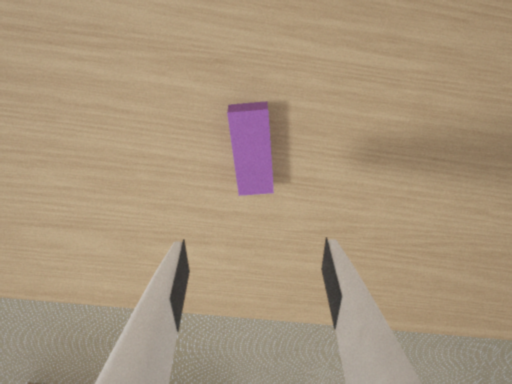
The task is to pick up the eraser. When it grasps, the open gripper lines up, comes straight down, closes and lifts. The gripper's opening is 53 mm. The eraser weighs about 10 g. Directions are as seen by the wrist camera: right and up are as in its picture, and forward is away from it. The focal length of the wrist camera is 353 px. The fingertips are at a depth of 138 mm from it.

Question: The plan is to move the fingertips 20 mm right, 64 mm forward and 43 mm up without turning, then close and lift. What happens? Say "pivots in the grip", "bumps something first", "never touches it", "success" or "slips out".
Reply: bumps something first

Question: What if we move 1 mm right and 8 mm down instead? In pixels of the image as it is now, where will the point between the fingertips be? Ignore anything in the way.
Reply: (258, 275)

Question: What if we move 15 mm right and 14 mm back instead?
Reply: (296, 262)

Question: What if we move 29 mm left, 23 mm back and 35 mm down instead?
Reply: (165, 375)

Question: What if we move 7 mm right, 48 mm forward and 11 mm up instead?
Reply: (269, 218)

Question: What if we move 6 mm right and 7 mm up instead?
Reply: (271, 236)

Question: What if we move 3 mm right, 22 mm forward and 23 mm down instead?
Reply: (262, 297)

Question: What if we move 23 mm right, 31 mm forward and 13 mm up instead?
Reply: (303, 216)
